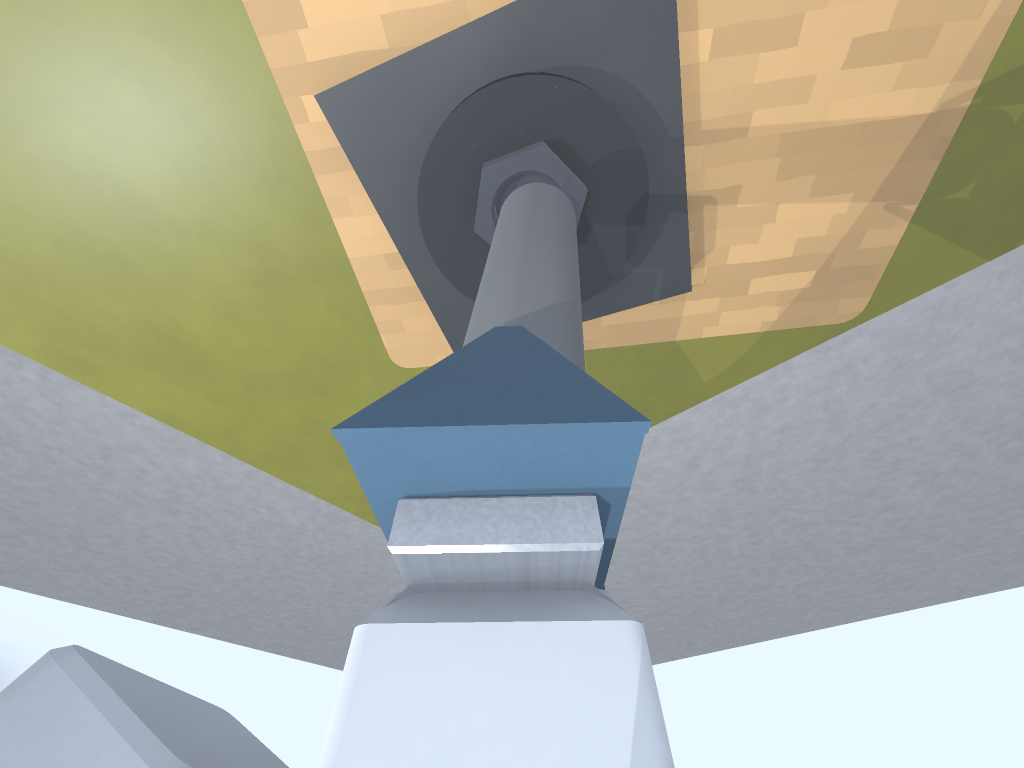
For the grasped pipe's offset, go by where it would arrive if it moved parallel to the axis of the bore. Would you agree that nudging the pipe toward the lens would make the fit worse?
Yes
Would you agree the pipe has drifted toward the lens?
Yes
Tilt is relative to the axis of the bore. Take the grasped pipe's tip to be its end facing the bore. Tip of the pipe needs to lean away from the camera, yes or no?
Yes
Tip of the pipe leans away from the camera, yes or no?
No
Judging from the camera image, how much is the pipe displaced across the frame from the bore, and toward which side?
4 mm toward the right
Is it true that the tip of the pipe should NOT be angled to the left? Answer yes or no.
no
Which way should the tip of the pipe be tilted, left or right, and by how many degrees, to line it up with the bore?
Left, 6 degrees
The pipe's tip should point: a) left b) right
a
